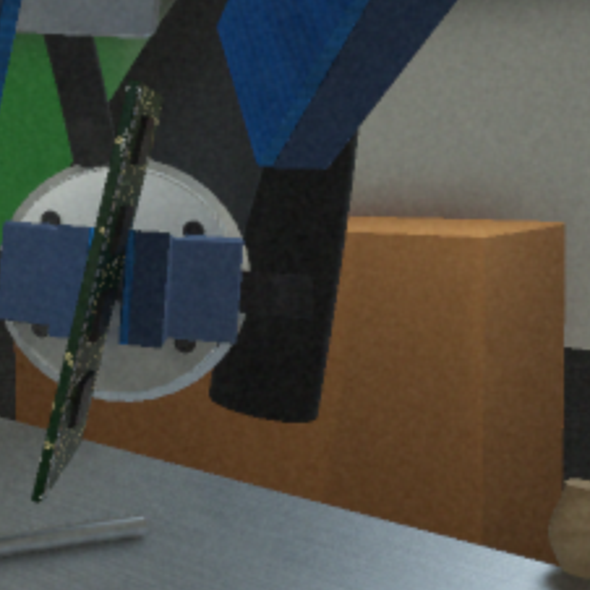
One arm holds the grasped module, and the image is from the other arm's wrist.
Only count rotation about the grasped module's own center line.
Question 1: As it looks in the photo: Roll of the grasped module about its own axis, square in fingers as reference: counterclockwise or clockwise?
clockwise

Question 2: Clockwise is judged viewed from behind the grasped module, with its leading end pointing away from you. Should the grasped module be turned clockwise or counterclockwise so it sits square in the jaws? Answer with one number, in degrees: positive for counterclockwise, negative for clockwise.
-9

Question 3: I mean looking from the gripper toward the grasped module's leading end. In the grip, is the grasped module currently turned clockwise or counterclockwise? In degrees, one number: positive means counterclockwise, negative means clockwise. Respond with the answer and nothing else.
+9

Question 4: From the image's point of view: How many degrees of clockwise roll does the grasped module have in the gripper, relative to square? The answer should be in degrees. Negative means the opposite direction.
+9
